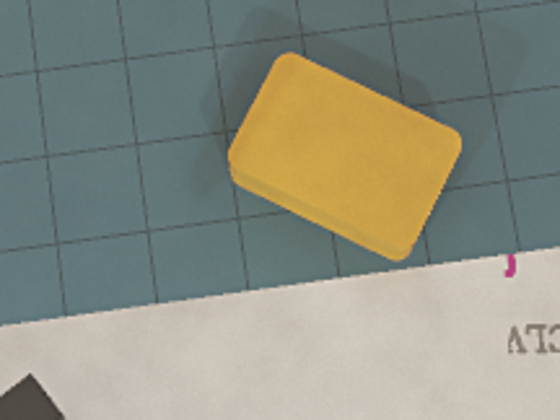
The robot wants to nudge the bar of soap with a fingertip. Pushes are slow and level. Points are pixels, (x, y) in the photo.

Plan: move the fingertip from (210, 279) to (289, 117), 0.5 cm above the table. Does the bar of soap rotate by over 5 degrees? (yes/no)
yes
